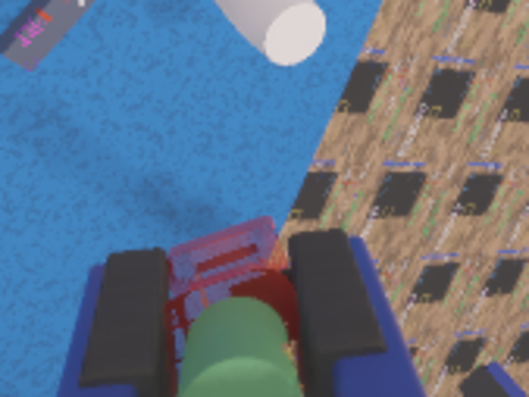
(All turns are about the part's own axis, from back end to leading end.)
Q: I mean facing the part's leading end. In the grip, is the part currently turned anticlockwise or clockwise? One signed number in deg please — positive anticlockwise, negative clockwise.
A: -12
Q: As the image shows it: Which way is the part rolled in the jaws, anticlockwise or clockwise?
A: Anticlockwise
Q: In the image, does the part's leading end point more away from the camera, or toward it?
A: Away
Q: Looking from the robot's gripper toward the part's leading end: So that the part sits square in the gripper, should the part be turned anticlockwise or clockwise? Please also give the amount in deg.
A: Clockwise, 12°
